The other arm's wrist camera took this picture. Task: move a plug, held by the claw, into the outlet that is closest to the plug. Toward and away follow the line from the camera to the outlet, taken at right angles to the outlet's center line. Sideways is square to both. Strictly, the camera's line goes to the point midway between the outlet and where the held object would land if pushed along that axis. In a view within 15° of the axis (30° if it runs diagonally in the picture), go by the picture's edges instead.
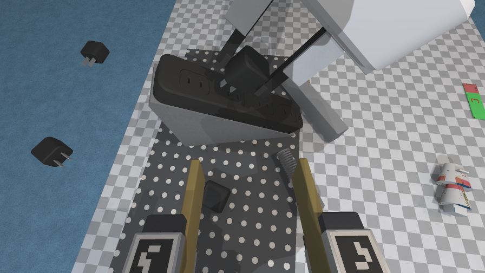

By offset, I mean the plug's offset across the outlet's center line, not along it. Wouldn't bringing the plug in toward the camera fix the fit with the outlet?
No

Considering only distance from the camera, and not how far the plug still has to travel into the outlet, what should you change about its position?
Move it farther from the camera

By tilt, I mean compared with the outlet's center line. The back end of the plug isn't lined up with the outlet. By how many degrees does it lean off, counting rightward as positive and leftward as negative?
+9°

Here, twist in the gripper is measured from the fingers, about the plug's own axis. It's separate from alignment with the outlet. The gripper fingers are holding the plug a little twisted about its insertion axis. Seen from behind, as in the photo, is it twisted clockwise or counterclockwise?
Counterclockwise

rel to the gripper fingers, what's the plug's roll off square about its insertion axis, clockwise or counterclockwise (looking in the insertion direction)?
counterclockwise

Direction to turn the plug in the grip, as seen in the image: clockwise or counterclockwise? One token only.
clockwise

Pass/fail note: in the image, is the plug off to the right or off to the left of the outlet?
Off to the left
